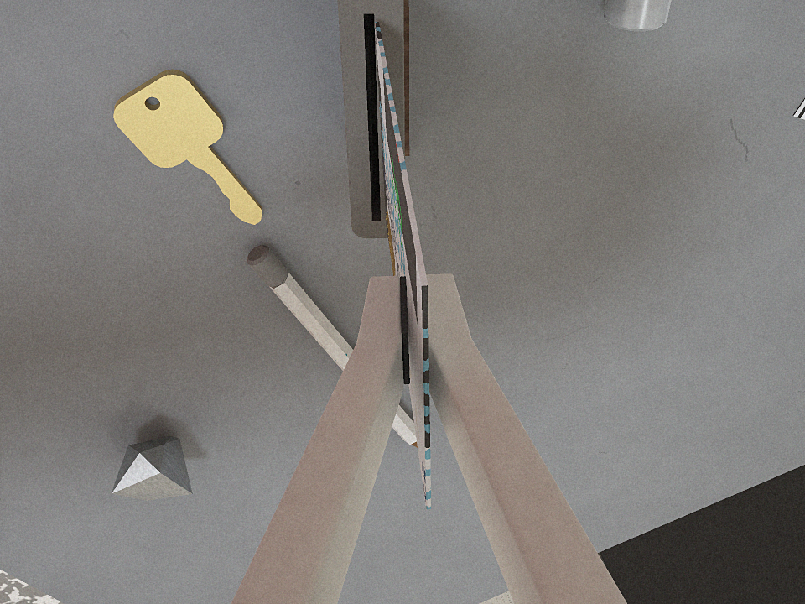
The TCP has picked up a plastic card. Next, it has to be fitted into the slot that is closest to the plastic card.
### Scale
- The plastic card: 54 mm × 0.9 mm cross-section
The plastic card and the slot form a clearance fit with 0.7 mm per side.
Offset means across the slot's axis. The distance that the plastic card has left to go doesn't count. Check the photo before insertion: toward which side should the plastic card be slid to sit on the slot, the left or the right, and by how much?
The left, 2.3 mm
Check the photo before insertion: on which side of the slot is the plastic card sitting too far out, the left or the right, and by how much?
The right, 2.3 mm
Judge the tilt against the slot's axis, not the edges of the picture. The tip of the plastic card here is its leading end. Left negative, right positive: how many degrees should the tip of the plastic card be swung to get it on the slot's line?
5°
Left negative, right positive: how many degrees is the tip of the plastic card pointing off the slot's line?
-5°
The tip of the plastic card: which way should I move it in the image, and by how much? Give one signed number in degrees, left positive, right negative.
-5°
